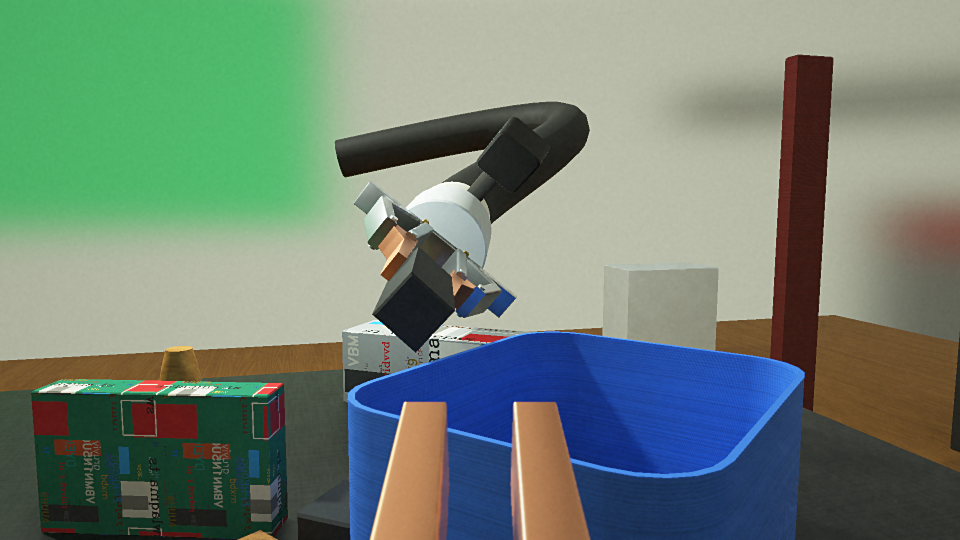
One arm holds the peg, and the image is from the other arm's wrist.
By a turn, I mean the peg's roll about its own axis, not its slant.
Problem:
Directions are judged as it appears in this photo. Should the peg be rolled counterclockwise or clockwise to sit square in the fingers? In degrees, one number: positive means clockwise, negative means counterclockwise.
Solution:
-4
